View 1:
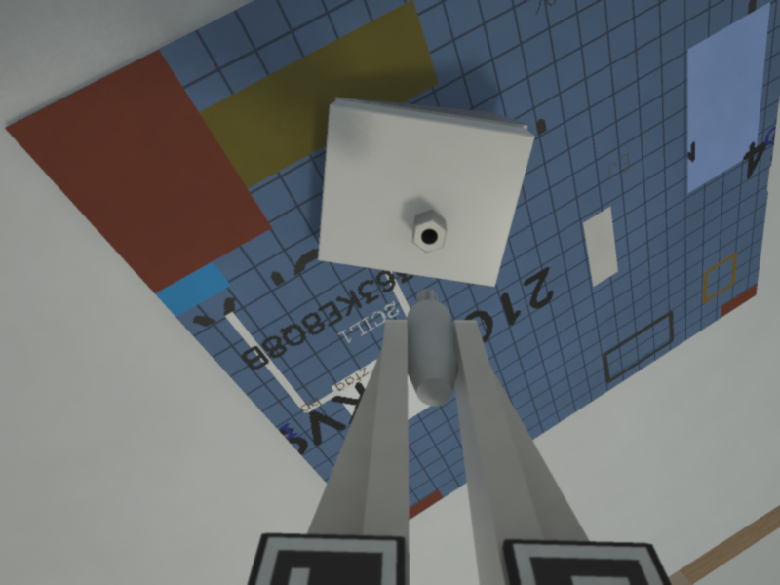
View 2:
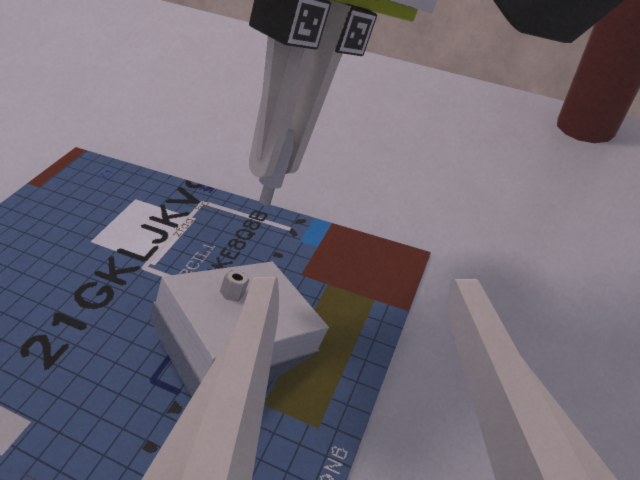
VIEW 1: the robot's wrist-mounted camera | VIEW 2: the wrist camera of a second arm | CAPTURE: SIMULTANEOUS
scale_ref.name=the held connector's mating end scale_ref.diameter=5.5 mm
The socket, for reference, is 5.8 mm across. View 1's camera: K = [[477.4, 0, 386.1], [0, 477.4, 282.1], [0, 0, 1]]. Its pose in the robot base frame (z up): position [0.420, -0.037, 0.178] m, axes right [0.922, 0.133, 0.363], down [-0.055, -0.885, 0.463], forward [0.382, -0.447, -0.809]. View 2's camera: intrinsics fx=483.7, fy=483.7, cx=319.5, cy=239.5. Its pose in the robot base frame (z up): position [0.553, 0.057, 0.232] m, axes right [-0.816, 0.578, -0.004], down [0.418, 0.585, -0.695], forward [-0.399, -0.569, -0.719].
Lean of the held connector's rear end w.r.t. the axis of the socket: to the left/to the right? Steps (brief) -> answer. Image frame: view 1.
Tip at [426, 296]
30 mm back along its center line: [432, 368]
If it were straight, that would be at [428, 364]
The difference has a component of 4.2 px to the right
At about 4.88 px/mm, that's 4.2 / 4.88 = 0.9 mm
Its rear end leans asin(0.9 / 30) = 2° that way, so its tip points to the left
Answer: right
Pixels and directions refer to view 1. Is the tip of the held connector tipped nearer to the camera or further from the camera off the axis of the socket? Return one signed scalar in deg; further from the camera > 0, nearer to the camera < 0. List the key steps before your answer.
Tip at [426, 296]
30 mm back along its center line: [432, 368]
If it were straight, that would be at [428, 364]
The difference has a component of 4.0 px further from the camera
At about 3.98 px/mm, that's 4.0 / 3.98 = 1.0 mm
Its rear end leans asin(1.0 / 30) = 2° that way, so its tip points nearer to the camera
Answer: -2
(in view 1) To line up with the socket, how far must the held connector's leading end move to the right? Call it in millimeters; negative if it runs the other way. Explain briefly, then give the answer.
Tip at [426, 296], socket at [429, 236]
Gap along the axis ≈ 43.8 mm
Pushed straight in, it lands at [425, 236]
Its miss has a component of 3.9 px to the left
Scale that way ≈ 2.92 px/mm
Offset = 3.9 / 2.92 = 1.3 mm
Answer: 1.3
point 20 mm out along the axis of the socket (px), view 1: [430, 259]
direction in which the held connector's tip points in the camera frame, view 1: [0.03, -0.47, 0.88]
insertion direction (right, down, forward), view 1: [0.07, -0.44, 0.89]
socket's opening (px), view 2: [237, 277]
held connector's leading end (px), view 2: [264, 203]
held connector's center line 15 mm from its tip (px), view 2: [272, 174]
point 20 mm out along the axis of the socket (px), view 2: [248, 245]
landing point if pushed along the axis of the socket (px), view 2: [239, 276]
